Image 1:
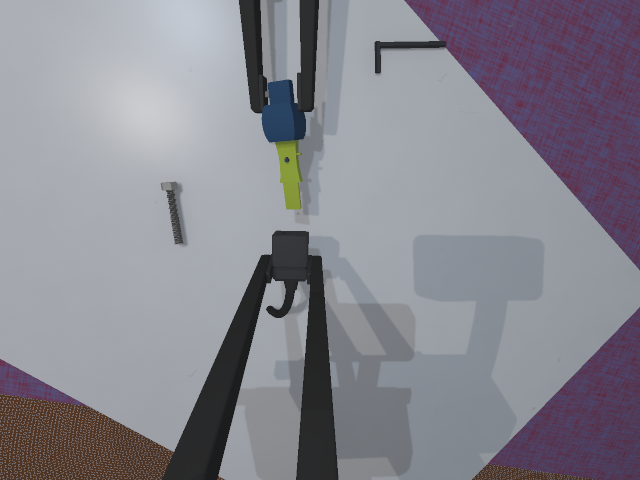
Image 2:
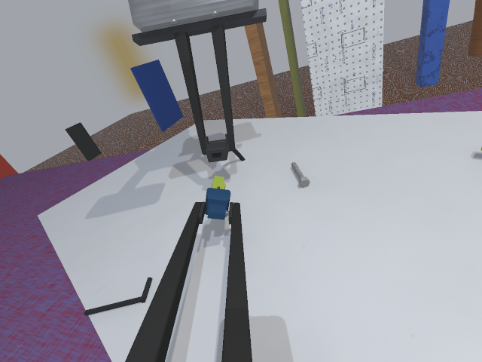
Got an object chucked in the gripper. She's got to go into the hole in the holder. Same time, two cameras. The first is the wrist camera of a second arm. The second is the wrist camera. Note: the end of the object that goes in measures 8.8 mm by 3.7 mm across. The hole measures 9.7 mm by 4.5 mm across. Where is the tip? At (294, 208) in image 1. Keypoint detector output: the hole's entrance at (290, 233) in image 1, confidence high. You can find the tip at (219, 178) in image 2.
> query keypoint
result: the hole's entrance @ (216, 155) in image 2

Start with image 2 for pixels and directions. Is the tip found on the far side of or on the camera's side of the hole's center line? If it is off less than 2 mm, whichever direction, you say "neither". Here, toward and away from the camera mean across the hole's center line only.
Far side
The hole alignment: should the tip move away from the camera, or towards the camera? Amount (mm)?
Towards, 16.2 mm
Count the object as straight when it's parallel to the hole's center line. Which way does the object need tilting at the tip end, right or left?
Right
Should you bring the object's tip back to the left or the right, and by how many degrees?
The right, 3°
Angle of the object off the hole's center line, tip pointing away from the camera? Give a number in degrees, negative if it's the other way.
8
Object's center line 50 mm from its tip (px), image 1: (283, 110)
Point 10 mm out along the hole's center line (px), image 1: (290, 213)
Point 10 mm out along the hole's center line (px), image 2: (215, 160)
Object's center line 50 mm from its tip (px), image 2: (217, 205)
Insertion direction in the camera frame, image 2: [0.02, -0.51, 0.86]
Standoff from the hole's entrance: 10.3 mm
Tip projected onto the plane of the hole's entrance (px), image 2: (220, 172)
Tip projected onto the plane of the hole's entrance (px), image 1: (294, 226)
